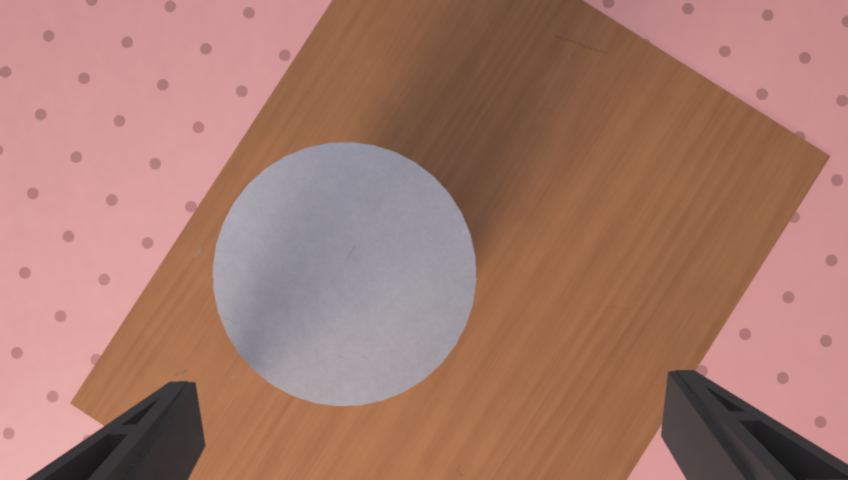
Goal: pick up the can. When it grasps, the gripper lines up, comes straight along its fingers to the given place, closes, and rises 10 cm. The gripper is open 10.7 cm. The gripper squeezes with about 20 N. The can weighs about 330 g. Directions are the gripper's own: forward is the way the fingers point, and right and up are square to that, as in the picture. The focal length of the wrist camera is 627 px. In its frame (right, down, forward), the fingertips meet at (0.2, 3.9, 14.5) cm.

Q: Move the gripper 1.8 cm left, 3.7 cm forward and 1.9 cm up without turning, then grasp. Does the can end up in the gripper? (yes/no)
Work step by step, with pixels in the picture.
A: Open fingertips: (172, 279) and (556, 270)
Their height above the table: 10.4 cm
Way in: clear.
The fingers overlap it by 2.2 cm from their tips.
Width at the pads: 6.5 cm
Once gripped, the pads press on it head-on.
Weight: about 330 g
Center of mass: (367, 268)
The pads can hold that.
Answer: yes

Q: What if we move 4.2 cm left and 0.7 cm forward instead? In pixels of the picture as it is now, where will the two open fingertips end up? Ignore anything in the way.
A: (37, 400) and (477, 391)

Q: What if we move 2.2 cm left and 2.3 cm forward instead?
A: (146, 365) and (547, 356)

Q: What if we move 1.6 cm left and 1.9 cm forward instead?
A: (164, 373) and (575, 363)

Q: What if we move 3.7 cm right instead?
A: (360, 410) and (824, 400)

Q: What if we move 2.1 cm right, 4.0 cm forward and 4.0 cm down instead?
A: (329, 448) and (672, 441)
